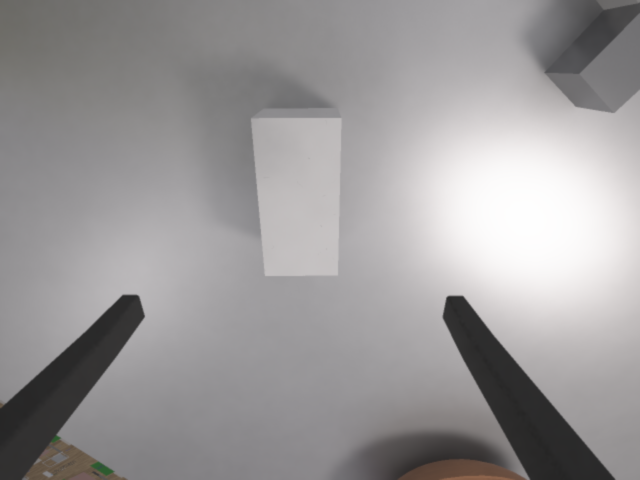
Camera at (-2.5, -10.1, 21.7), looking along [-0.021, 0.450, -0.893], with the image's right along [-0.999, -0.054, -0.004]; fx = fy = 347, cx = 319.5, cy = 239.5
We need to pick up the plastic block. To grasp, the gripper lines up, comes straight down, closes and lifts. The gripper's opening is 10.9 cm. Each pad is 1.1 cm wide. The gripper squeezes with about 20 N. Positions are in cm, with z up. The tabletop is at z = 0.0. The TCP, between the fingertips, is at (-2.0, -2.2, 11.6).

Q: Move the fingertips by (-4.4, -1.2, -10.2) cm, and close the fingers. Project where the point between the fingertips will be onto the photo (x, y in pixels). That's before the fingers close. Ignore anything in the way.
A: (377, 191)

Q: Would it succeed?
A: No
